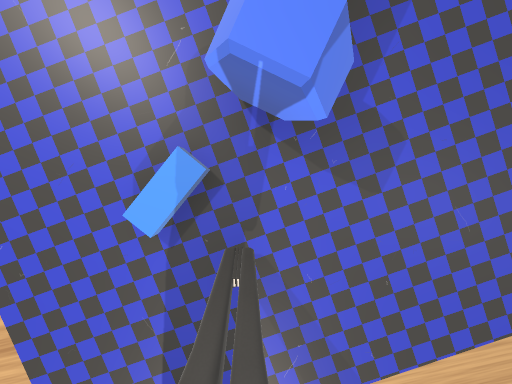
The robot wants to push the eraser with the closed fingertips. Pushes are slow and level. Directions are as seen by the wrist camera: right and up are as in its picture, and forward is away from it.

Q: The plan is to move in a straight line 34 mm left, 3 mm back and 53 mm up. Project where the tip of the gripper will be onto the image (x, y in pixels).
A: [178, 159]

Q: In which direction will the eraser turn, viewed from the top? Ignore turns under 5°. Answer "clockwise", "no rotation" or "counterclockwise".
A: counterclockwise
